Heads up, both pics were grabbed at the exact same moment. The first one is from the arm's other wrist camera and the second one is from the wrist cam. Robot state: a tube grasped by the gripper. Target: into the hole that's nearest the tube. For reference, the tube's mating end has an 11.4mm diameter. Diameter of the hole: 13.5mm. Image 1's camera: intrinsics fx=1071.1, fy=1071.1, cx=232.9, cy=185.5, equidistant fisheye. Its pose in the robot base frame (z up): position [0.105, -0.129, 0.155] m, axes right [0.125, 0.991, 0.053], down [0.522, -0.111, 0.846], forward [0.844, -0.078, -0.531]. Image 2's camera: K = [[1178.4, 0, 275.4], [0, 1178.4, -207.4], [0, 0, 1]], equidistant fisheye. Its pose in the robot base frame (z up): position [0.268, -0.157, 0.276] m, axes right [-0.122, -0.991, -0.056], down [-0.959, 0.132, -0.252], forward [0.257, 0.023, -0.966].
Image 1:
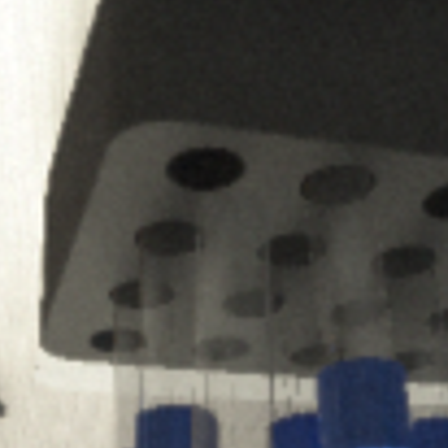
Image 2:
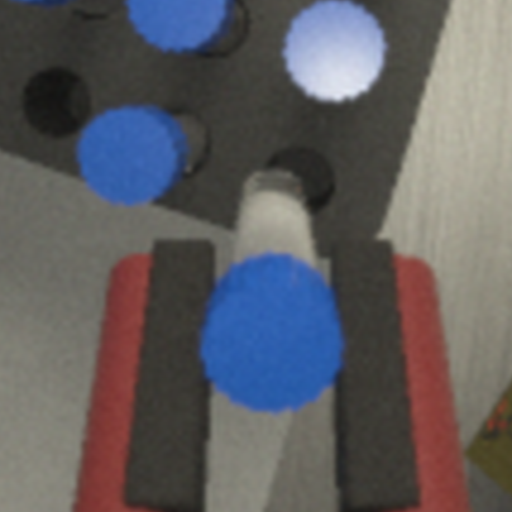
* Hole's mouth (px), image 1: (205, 169)
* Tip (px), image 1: (233, 209)
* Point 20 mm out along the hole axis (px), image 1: (210, 276)
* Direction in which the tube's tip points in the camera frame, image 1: [0.00, -0.80, 0.60]
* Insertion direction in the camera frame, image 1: [-0.05, -0.85, 0.53]
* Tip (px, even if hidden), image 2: (272, 199)
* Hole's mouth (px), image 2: (298, 182)
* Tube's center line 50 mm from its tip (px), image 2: (272, 263)
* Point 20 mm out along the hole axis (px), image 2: (294, 191)
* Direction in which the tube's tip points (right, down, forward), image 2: [0.00, 0.17, 0.99]
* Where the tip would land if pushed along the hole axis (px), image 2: (275, 195)
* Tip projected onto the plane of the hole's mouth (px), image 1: (230, 160)
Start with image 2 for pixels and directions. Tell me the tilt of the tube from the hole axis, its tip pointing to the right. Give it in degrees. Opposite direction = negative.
-3
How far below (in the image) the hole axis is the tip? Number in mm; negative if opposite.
2.4
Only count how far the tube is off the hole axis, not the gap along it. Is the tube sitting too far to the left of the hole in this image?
Yes
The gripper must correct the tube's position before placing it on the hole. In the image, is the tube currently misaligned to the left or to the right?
To the left
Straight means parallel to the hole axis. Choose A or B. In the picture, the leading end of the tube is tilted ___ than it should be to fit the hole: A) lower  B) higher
B
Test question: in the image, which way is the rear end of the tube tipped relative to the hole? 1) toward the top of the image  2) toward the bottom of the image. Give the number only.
2
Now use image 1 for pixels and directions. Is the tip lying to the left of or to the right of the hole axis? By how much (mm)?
Right, 4.1 mm
